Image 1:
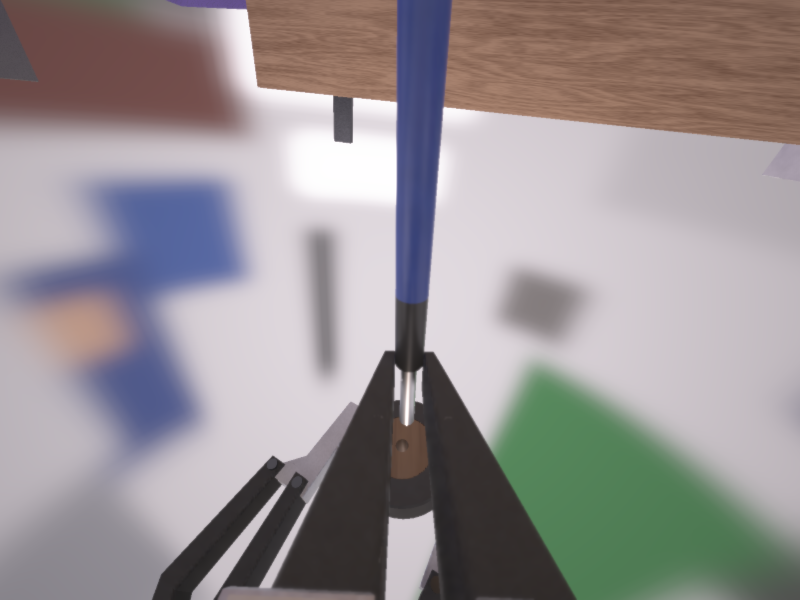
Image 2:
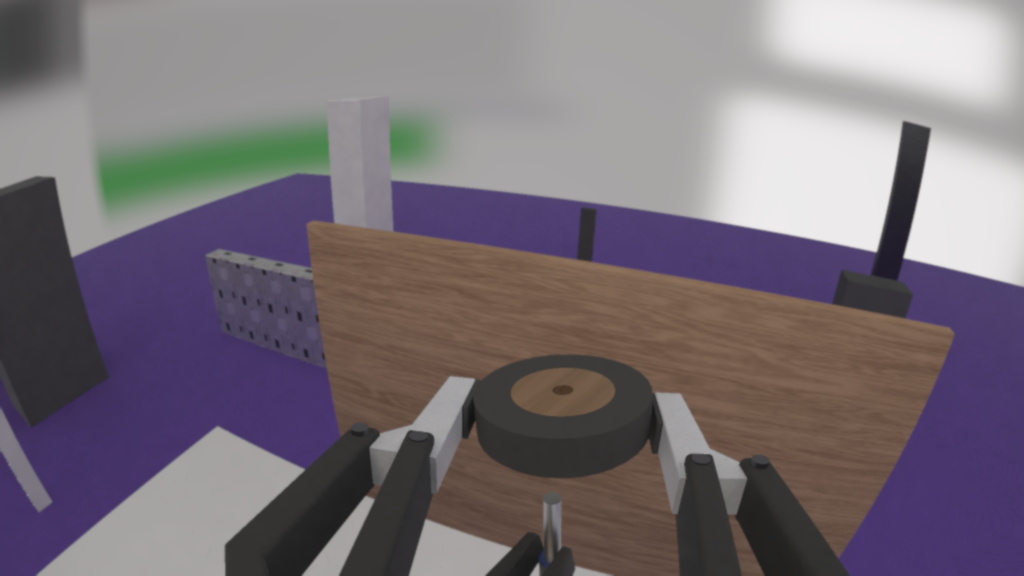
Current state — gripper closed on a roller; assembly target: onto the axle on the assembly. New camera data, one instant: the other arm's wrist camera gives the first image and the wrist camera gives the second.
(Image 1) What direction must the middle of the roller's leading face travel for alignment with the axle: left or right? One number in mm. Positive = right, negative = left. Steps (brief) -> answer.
Leading end at [402, 445], axle at [406, 418]
Gap along the axis ≈ 27.1 mm
Pushed straight on, it lands at [403, 409]
Its miss has a component of 3.8 px left
Scale that way ≈ 2.35 px/mm
Offset = 3.8 / 2.35 = 1.6 mm
=> 1.6
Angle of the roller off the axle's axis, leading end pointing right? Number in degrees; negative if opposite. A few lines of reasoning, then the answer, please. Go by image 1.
Leading end at [402, 445]
10 mm back along its center line: [403, 455]
If it were straight, that would be at [401, 456]
The difference has a component of 1.3 px right
At about 1.99 px/mm, that's 1.3 / 1.99 = 0.7 mm
Its rear end leans asin(0.7 / 10) = 4° that way, so its leading end points left
=> -4
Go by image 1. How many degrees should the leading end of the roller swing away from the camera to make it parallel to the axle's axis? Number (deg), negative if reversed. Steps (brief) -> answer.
Leading end at [402, 445]
10 mm back along its center line: [403, 455]
If it were straight, that would be at [401, 456]
The difference has a component of 1.6 px away from the camera
At about 1.95 px/mm, that's 1.6 / 1.95 = 0.8 mm
Its rear end leans asin(0.8 / 10) = 5° that way, so its leading end points towards the camera
=> 5
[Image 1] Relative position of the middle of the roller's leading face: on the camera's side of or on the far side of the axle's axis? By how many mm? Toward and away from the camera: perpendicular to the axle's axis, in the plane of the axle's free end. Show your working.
Image 1: leading end at [402, 445], axle at [406, 418]
Image 2: leading end at [563, 428], axle at [552, 498]
Let g be the gap along the axis, d the offset away from image 1's camera, and s the offset to the right in image 1
s ≈ -1.6 mm
In image 1 it looks 12.1 mm out along the axis: 0.58 g - 0.81 d - 0.01 s = 12.1
In image 2 it looks 21.3 mm out along the axis: 0.7 g + 0.62 d + 0.35 s = 21.3
Solving: g = 27.2 mm, d = 4.6 mm
=> 4.6 mm to the far side
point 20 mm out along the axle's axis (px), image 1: [405, 446]
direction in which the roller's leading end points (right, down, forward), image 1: [-0.06, -0.79, -0.60]
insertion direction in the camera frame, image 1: [0.00, -0.84, -0.54]
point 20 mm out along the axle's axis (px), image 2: [551, 452]
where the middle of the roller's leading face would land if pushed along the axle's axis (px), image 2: [563, 491]
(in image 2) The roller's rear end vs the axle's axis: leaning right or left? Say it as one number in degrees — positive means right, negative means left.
-1
